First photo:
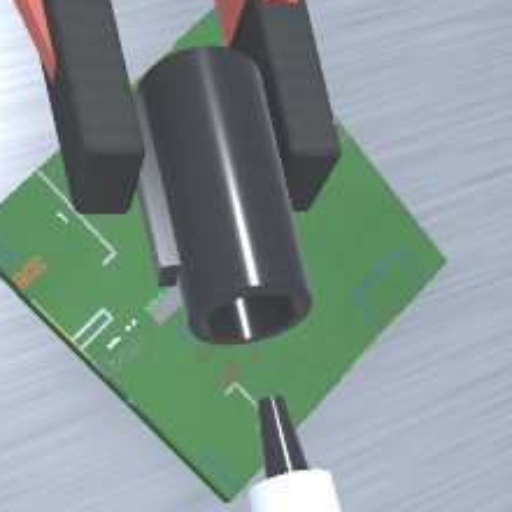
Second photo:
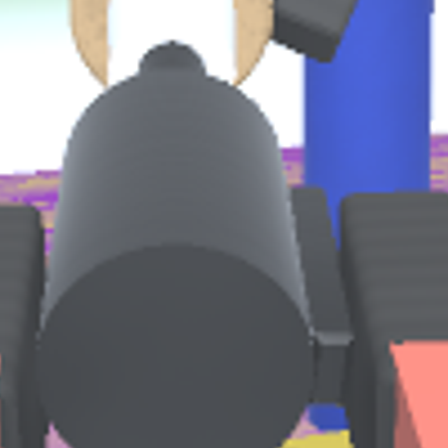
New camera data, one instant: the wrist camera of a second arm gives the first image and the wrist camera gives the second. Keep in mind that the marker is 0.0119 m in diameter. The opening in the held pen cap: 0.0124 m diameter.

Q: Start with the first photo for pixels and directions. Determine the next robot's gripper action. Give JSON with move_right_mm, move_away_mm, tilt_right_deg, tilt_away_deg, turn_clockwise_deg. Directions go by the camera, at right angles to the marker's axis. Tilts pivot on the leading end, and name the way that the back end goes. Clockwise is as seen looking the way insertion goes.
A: {"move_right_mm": 0.0, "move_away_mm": 0.0, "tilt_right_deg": 0, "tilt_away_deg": 0, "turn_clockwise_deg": 0}
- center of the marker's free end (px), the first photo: (270, 400)
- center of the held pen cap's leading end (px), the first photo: (251, 317)
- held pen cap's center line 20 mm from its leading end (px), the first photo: (216, 169)
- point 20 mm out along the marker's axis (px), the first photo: (235, 251)
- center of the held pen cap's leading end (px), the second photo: (173, 172)
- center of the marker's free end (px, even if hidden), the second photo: (172, 119)
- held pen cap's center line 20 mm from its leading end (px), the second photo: (174, 292)
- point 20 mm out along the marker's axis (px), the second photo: (173, 221)
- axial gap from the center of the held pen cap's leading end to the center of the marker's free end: 11.1 mm
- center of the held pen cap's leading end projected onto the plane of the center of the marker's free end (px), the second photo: (172, 119)
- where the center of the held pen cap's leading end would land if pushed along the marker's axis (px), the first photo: (270, 400)
